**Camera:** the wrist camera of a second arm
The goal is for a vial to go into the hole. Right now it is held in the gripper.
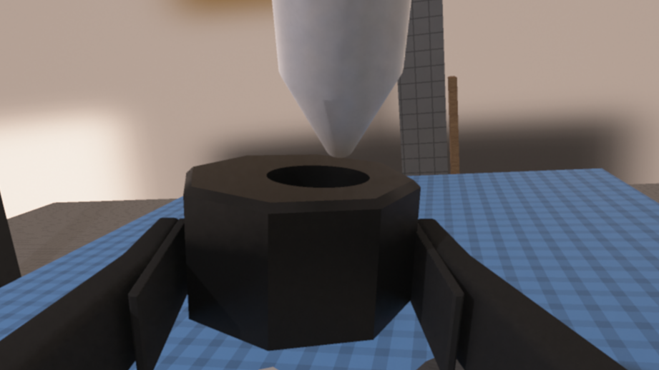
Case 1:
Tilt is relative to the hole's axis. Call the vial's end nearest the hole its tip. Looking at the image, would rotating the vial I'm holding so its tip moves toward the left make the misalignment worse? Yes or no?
No
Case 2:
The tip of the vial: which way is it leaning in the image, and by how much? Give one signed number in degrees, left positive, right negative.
-1.9°
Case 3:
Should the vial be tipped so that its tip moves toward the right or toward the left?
Its tip should move toward the left.
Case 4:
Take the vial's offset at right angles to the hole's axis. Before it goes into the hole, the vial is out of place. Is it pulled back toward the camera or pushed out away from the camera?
Pulled back
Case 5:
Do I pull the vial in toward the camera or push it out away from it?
Push it out away from the camera, 11 mm.
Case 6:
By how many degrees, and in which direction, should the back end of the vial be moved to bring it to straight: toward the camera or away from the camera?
31.1°, away from the camera
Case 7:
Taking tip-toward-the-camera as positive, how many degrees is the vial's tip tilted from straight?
-31.1 degrees
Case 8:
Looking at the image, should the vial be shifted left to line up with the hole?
Yes
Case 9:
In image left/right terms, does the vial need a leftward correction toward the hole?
Yes
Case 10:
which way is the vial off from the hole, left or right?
right
